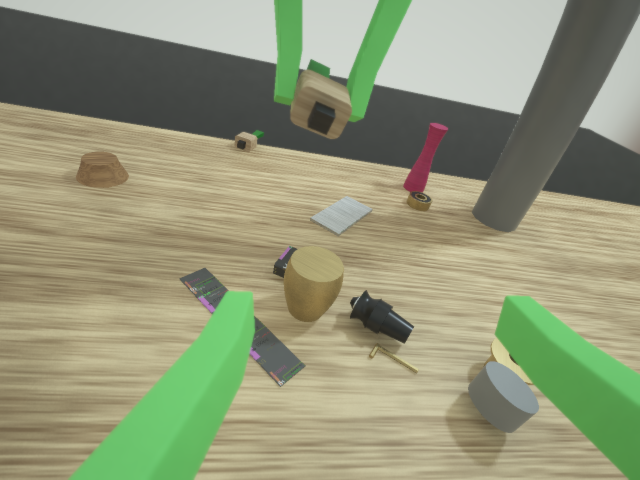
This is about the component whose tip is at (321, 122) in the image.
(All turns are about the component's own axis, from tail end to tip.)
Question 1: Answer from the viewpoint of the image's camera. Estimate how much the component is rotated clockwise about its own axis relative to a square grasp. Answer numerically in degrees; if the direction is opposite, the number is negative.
8
